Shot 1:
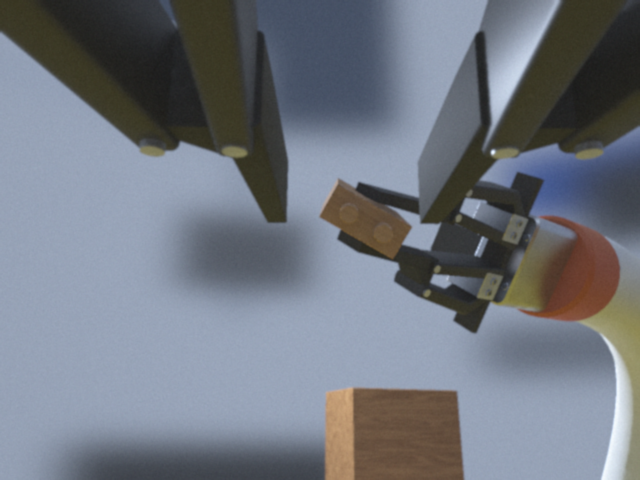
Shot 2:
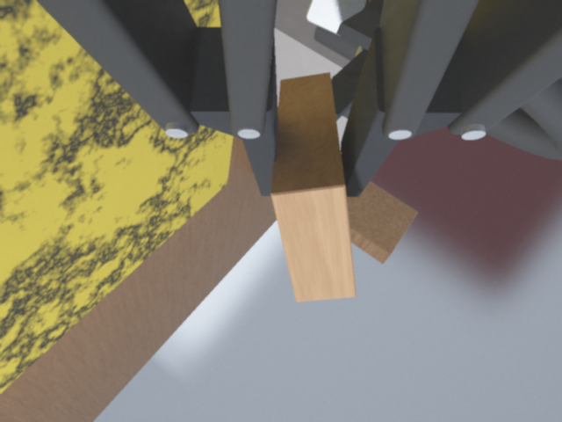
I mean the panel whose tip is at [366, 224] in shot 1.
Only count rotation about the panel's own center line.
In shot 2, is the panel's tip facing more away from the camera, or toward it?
away

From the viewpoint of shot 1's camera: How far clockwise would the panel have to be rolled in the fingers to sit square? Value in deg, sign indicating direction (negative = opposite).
-10

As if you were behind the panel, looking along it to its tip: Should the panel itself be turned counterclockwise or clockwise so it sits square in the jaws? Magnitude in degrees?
10° clockwise

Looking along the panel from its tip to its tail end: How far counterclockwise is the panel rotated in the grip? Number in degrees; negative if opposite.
-10

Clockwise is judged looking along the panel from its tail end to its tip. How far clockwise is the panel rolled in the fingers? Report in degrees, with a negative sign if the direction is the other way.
-10
